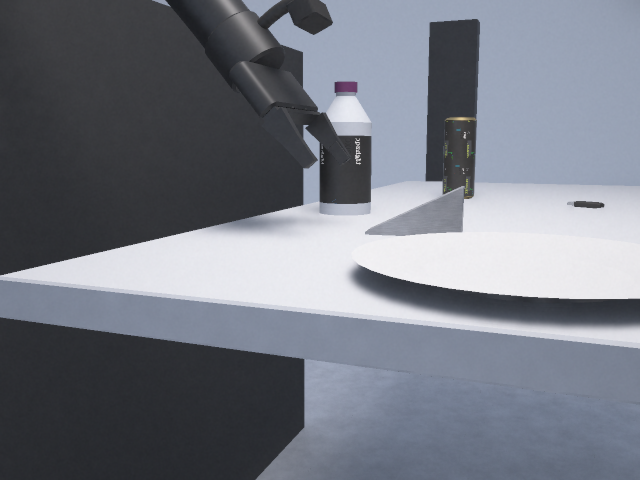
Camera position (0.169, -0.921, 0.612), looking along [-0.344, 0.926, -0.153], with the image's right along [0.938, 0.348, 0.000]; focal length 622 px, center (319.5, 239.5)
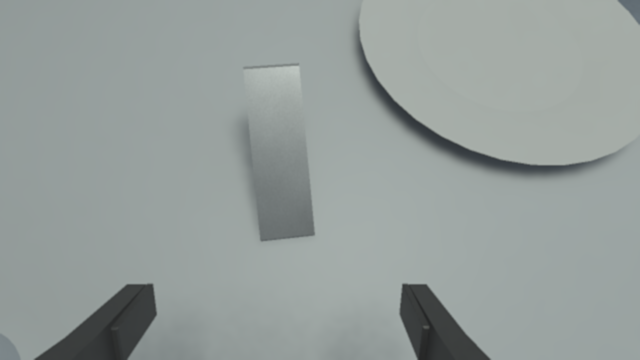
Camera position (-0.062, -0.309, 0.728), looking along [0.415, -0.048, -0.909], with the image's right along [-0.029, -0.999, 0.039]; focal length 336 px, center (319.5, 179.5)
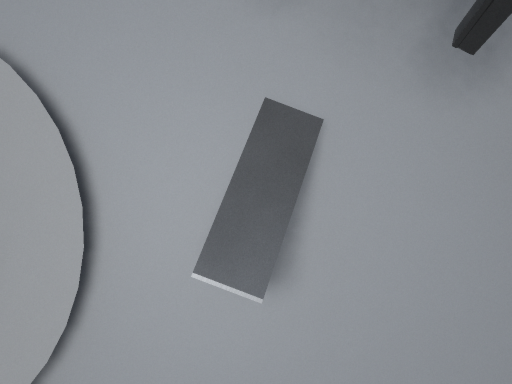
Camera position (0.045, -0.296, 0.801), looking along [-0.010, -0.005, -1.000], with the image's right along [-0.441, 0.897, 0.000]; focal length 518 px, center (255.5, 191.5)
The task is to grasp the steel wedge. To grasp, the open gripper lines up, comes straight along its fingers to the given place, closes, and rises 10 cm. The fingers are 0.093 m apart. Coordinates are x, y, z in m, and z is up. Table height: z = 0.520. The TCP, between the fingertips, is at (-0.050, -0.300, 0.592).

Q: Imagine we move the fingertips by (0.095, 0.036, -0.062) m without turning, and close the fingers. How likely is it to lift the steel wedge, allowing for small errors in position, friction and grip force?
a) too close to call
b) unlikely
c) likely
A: b
